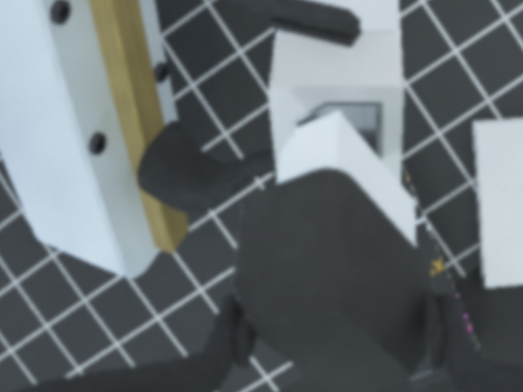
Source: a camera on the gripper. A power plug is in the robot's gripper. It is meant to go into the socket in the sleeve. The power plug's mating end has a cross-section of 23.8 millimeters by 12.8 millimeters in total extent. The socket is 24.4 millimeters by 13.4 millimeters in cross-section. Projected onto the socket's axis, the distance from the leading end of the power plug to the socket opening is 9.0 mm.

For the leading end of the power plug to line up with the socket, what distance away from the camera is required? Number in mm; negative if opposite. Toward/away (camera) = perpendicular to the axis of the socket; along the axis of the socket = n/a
+6.4
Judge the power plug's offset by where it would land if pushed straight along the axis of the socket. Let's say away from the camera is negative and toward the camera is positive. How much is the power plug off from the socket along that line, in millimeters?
+6.4 mm
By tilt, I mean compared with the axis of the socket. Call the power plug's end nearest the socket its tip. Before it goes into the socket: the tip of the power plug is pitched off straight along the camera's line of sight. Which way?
Toward the lens
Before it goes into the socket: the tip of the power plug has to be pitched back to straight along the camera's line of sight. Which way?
Away from the lens
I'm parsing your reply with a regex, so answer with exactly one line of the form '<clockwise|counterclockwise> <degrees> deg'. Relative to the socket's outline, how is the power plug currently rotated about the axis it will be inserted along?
counterclockwise 30 deg
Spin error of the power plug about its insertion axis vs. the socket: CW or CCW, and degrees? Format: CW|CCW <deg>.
CCW 30
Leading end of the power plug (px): (343, 170)
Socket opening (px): (338, 158)
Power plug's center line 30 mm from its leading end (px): (337, 335)
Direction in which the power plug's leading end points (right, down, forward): [-0.01, -0.71, 0.70]
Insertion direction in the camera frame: [-0.03, -0.68, 0.73]
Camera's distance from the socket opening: 14.3 cm
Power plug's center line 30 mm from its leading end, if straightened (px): (340, 331)
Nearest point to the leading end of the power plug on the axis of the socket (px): (337, 197)
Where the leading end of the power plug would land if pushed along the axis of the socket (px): (344, 131)
